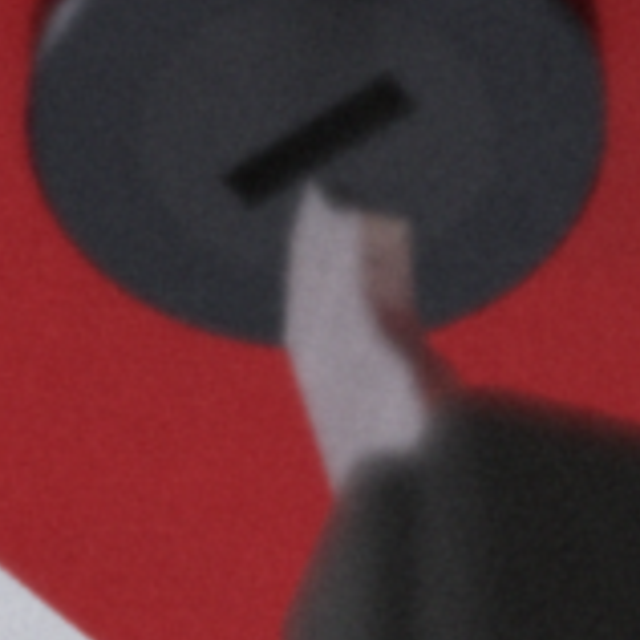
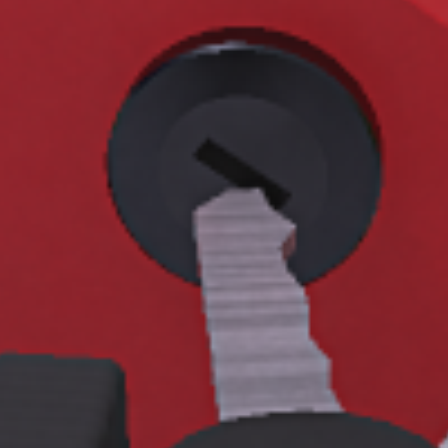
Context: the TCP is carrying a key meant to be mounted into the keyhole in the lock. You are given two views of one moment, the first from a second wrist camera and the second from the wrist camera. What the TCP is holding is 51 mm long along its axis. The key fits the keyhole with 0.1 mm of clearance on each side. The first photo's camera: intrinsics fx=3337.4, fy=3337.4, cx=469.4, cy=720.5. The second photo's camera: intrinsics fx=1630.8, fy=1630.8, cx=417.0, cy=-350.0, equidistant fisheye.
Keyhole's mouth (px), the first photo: (317, 141)
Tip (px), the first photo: (325, 211)
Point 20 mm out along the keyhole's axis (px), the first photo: (323, 488)
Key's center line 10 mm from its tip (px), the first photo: (376, 354)
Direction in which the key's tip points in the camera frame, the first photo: [-0.22, -0.65, 0.73]
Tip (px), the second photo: (244, 199)
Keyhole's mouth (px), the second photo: (242, 175)
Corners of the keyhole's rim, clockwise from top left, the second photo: (207, 136), (292, 194), (277, 213), (192, 156)
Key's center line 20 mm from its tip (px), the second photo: (269, 340)
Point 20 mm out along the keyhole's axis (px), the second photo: (217, 276)
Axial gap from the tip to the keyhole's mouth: 5.1 mm
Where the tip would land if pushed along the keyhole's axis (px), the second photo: (250, 176)
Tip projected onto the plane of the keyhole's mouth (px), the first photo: (324, 129)

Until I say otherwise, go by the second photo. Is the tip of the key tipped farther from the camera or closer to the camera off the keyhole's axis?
Closer

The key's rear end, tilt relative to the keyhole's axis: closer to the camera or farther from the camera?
Farther

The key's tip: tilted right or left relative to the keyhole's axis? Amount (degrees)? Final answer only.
12° left

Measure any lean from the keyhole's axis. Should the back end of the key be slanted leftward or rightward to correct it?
It should be slanted leftward.

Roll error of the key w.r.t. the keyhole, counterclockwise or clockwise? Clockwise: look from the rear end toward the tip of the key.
Counterclockwise
